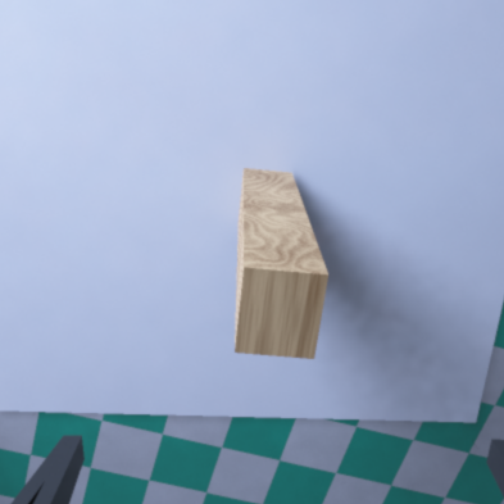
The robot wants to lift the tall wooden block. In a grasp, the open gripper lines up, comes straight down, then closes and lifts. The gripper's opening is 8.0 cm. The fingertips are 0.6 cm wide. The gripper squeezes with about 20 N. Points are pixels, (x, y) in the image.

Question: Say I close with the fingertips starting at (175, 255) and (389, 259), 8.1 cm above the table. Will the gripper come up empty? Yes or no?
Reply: No
